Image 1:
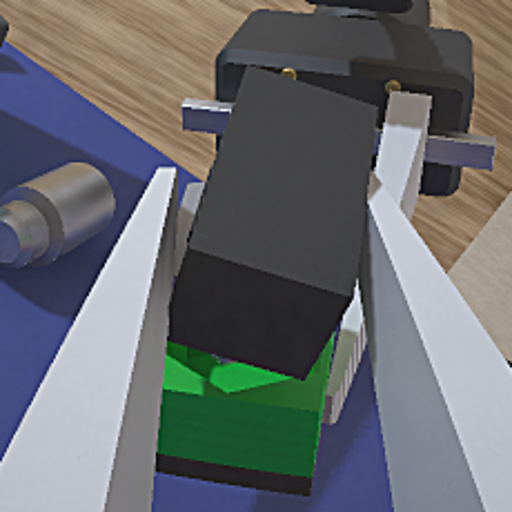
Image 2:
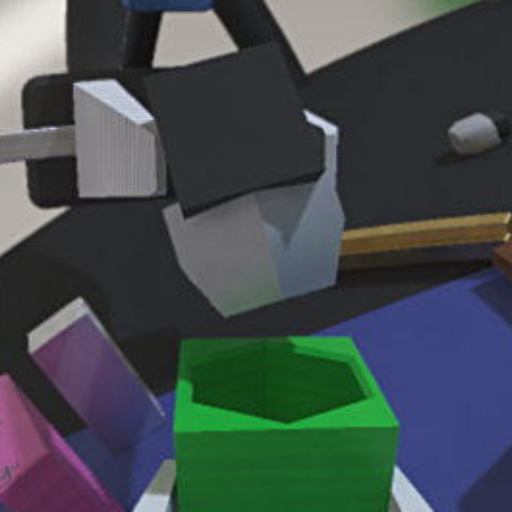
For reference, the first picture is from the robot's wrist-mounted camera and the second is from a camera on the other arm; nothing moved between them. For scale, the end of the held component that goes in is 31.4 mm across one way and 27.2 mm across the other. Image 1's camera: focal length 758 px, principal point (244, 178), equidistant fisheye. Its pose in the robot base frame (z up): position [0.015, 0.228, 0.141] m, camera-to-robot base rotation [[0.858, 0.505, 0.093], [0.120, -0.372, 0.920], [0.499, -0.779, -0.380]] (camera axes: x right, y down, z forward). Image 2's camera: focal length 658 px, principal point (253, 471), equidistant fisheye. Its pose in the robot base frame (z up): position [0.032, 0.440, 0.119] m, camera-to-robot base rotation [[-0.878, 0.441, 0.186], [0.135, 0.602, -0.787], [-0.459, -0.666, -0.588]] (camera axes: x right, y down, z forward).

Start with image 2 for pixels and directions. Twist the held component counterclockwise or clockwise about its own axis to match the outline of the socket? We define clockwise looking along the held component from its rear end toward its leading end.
Clockwise
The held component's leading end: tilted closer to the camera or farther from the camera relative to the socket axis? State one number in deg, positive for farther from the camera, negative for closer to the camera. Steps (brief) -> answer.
If it were straight, the held component would be seen about 73° from end-on
It's seen about 91° from end-on
Its rear end leans 91 - 73 = 18° farther from the camera, so its leading end points closer to the camera
So: -18
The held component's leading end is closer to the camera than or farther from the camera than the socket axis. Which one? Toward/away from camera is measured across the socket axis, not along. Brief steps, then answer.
Image 2: leading end at (277, 301), socket at (276, 376)
Image 1: leading end at (233, 310), socket at (245, 331)
Let g be the gap along the axis, d the offset away from image 2's camera, and s the offset to the right in image 2
s ≈ 0.0 mm
In image 2 it looks 12.7 mm out along the axis: 0.92 g + 0.4 d = 12.7
In image 1 it looks 3.6 mm out along the axis: 0.77 g - 0.61 d + 0.18 s = 3.6
Solving: g = 10.6 mm, d = 7.4 mm
So: Farther
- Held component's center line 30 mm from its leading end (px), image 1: (279, 206)
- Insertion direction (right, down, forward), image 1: [-0.02, 0.89, 0.46]
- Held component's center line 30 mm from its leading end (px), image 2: (225, 138)
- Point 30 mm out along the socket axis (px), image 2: (279, 194)
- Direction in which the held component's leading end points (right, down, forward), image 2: [0.29, 0.93, 0.22]
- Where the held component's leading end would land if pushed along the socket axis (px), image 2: (276, 359)
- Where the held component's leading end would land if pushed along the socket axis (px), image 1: (233, 356)
